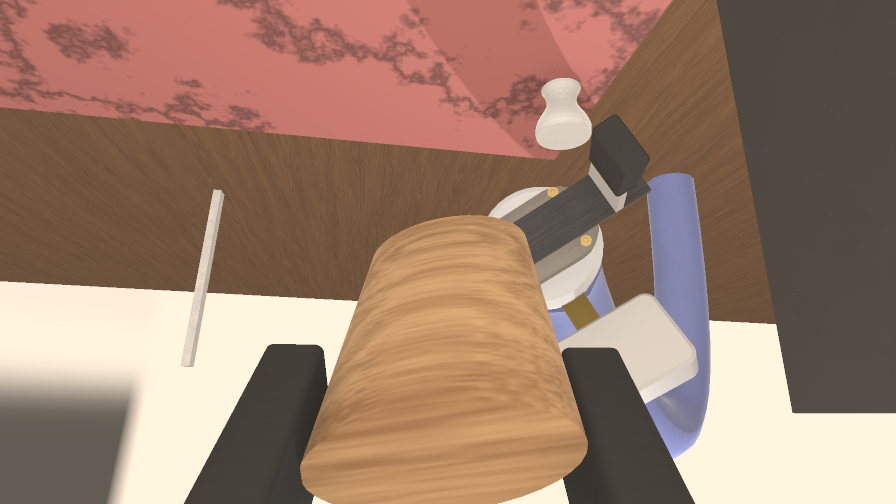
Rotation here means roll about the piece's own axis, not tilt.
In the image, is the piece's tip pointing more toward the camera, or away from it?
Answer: Away
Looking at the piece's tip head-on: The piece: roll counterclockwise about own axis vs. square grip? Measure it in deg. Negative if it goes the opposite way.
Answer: -13
